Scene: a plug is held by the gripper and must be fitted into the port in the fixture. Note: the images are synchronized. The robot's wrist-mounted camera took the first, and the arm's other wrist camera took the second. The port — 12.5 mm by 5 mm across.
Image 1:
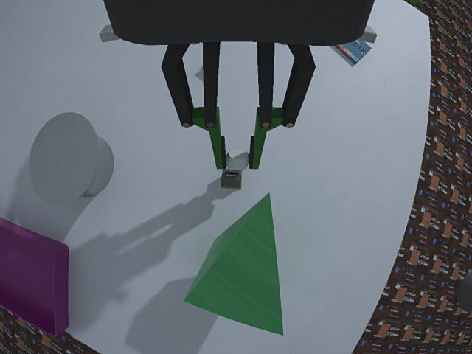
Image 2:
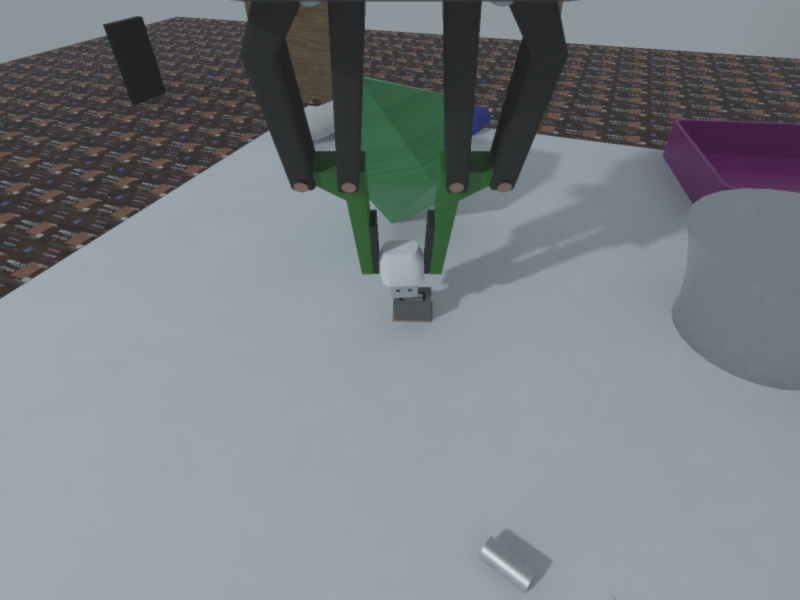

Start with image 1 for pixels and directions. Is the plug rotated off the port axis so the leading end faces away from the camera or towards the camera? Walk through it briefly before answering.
If it were straight, the plug would be seen about 27° from end-on
It's seen about 23° from end-on
Its back end leans 27 - 23 = 4° towards the camera, so its leading end points away from the camera
=> Away

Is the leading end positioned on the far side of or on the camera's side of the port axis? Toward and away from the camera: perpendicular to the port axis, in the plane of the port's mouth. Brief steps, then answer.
Image 1: leading end at (235, 169), port at (231, 174)
Image 2: leading end at (404, 293), port at (412, 296)
Let g be the gap along the axis, d the offset away from image 1's camera, and s the offset to the right in image 1
s ≈ 3.3 mm
In image 1 it looks 4.0 mm out along the axis: 0.43 g + 0.9 d - 0.01 s = 4.0
In image 2 it looks 1.1 mm out along the axis: 0.52 g - 0.85 d + 0.05 s = 1.1
Solving: g = 5.1 mm, d = 2.0 mm
=> Far side

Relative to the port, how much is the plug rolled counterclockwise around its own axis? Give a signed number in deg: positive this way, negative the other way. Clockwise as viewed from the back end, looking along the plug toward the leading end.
3

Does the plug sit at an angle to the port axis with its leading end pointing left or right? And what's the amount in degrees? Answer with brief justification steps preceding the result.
Leading end at (235, 169)
30 mm back along its center line: (238, 155)
If it were straight, that would be at (236, 152)
The difference has a component of 1.6 px right
At about 1.27 px/mm, that's 1.6 / 1.27 = 1.3 mm
Its back end leans asin(1.3 / 30) = 2° that way, so its leading end points left
=> Left, 2°

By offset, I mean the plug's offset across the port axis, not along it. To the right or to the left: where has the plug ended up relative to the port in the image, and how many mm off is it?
To the right, 3.3 mm
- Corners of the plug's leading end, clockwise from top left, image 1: (229, 167), (242, 167), (242, 172), (228, 172)
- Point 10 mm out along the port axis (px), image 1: (232, 169)
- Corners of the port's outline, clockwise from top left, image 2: (399, 291), (425, 291), (425, 300), (398, 300)
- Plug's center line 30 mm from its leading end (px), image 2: (400, 251)
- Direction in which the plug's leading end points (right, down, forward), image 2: [0.07, 0.59, 0.80]
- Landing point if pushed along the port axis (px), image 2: (405, 299)
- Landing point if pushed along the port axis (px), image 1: (235, 172)

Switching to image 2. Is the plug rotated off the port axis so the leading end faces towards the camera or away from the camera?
Towards

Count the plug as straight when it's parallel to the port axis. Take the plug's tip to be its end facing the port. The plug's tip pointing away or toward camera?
toward

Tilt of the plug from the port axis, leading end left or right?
Right
